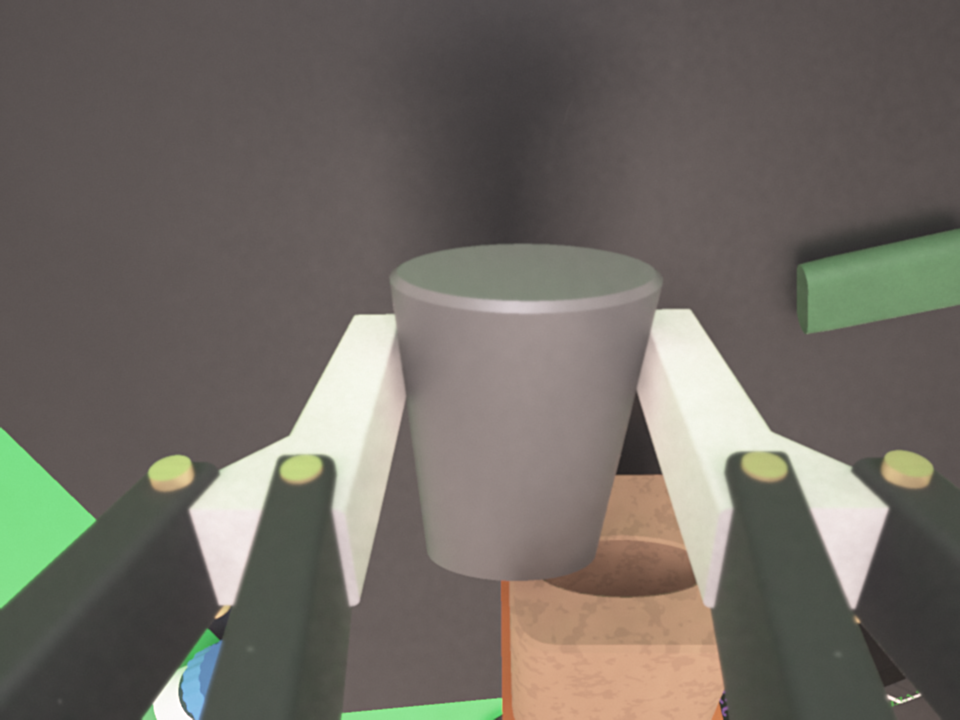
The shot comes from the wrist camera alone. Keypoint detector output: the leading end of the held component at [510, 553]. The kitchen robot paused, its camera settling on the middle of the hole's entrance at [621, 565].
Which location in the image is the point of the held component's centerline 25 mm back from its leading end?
[513, 499]

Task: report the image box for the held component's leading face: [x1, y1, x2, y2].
[434, 529, 588, 578]

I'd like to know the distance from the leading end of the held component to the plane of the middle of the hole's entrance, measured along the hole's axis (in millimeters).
2

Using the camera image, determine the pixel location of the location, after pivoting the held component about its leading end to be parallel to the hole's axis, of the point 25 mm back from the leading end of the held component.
[509, 487]

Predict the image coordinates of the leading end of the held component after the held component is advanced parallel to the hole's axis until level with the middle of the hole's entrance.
[511, 558]

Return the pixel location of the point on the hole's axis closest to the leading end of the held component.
[622, 559]

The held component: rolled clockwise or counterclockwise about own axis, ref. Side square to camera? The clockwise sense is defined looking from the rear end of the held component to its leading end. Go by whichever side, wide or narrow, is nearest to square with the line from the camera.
counterclockwise

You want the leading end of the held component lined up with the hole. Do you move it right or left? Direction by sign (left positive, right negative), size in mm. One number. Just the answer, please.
-27

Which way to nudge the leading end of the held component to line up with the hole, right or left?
right

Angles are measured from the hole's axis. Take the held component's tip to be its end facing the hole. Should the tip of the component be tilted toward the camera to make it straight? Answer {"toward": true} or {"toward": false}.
{"toward": true}

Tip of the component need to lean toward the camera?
Yes
